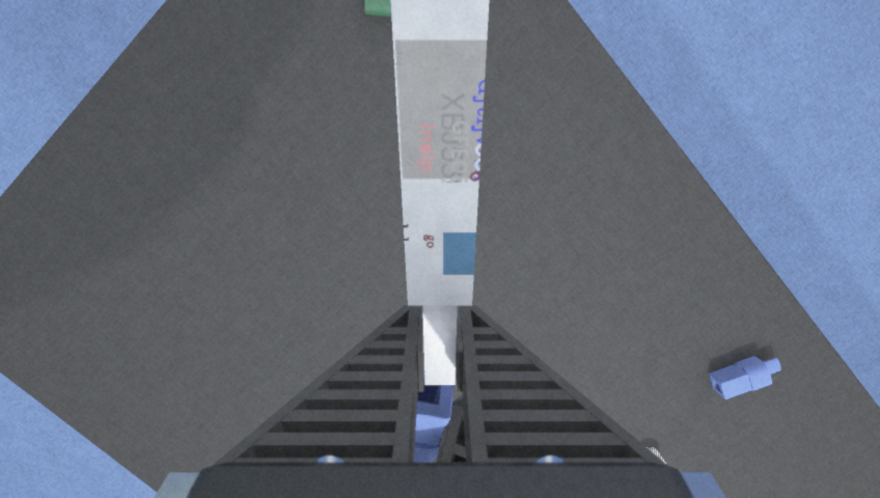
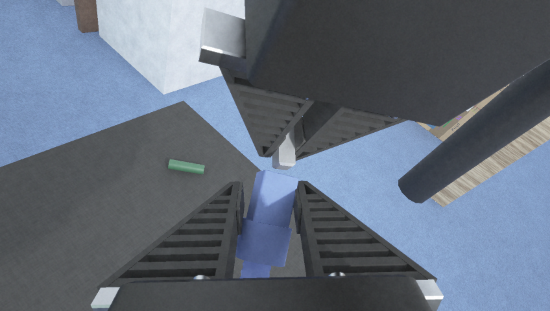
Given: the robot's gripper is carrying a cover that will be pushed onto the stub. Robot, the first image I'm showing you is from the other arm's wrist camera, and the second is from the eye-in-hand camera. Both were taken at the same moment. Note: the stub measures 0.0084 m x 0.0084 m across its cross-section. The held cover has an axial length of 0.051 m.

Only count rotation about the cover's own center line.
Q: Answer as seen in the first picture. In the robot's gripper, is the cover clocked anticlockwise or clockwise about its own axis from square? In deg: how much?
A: 15° anticlockwise
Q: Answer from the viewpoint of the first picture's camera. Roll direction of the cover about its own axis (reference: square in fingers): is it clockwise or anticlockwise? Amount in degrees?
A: 15° anticlockwise
